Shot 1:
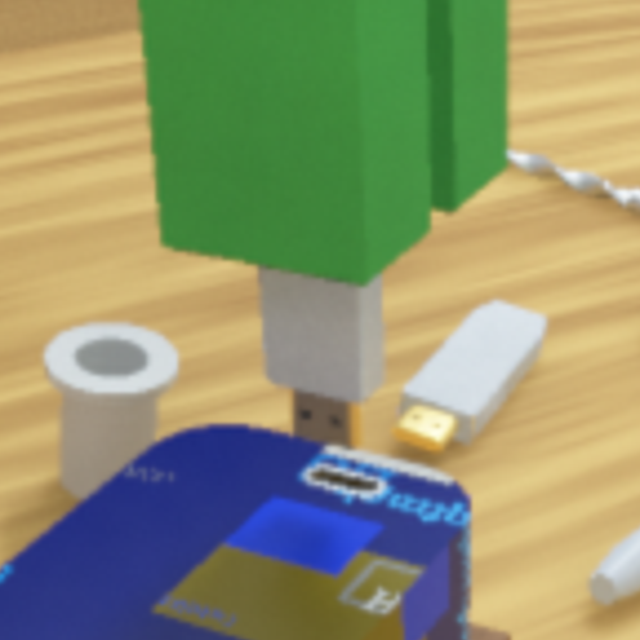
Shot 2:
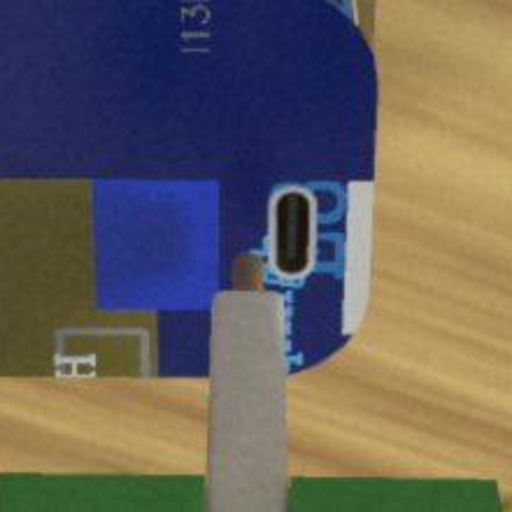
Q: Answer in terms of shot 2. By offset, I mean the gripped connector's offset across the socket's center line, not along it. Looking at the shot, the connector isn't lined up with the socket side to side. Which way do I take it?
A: Right

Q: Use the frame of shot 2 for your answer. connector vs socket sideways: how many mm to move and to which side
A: 3.8 mm, right

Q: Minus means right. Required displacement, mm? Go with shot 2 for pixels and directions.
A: -3.8 mm
